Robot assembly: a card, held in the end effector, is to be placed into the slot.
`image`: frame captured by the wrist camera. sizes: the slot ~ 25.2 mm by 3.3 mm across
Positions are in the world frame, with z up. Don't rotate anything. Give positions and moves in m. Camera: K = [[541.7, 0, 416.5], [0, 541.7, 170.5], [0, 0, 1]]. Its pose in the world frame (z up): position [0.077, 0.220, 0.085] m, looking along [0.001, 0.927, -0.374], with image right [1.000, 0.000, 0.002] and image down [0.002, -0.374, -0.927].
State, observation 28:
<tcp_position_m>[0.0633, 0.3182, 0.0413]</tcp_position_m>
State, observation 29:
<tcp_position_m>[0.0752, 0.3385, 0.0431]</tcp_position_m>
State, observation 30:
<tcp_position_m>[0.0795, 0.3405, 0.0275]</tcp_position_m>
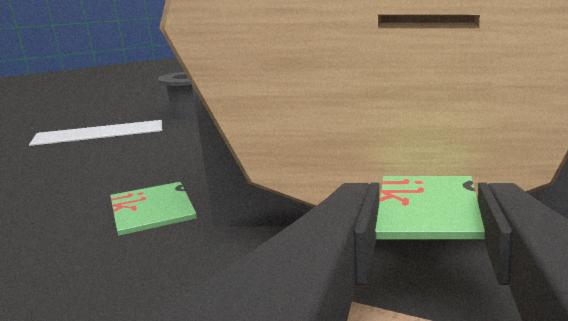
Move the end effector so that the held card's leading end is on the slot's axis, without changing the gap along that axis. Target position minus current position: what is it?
[0.0000, 0.0000, 0.0418]
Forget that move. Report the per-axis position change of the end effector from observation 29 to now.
[0.0043, 0.0020, -0.0156]
